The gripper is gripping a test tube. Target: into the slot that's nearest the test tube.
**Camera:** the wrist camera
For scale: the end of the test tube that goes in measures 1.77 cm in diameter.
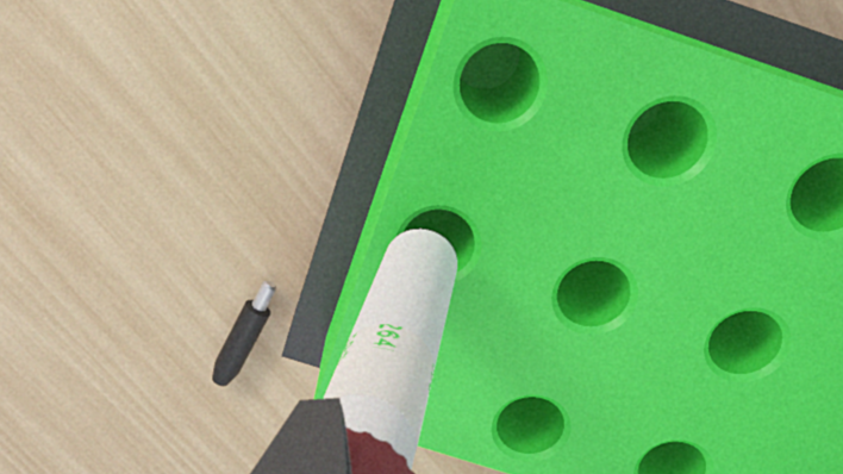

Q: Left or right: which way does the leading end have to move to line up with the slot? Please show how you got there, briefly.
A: Leading end at [421, 261], slot at [438, 246]
Gap along the axis ≈ 9.1 mm
Pushed straight in, it lands at [421, 248]
Its miss has a component of 16.9 px left
Scale that way ≈ 3.96 px/mm
Offset = 16.9 / 3.96 = 4.3 mm
Answer: right

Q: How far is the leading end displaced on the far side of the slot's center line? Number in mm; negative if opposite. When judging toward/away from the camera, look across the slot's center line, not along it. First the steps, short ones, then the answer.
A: Leading end at [421, 261], slot at [438, 246]
Gap along the axis ≈ 9.1 mm
Pushed straight in, it lands at [421, 248]
Its miss has a component of 1.2 px away from the camera
Scale that way ≈ 3.69 px/mm
Offset = 1.2 / 3.69 = 0.3 mm
Answer: +0.3

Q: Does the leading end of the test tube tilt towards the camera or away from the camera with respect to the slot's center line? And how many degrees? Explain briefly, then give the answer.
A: Leading end at [421, 261]
50 mm back along its center line: [387, 366]
If it were straight, that would be at [423, 361]
The difference has a component of 5.1 px away from the camera
At about 4.6 px/mm, that's 5.1 / 4.6 = 1.1 mm
Its back end leans asin(1.1 / 50) = 1° that way, so its leading end points towards the camera
Answer: 1° towards

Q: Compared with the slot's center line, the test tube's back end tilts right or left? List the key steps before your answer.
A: Leading end at [421, 261]
50 mm back along its center line: [387, 366]
If it were straight, that would be at [423, 361]
The difference has a component of 35.8 px left
At about 5.24 px/mm, that's 35.8 / 5.24 = 6.8 mm
Its back end leans asin(6.8 / 50) = 8° that way, so its leading end points right
Answer: left

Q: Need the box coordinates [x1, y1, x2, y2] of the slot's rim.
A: [401, 211, 475, 280]

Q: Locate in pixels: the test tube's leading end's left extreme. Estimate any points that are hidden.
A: [389, 261]

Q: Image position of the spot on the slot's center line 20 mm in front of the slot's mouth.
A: [440, 277]

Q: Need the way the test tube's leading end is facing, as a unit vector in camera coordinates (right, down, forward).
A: [0.20, -0.43, 0.88]
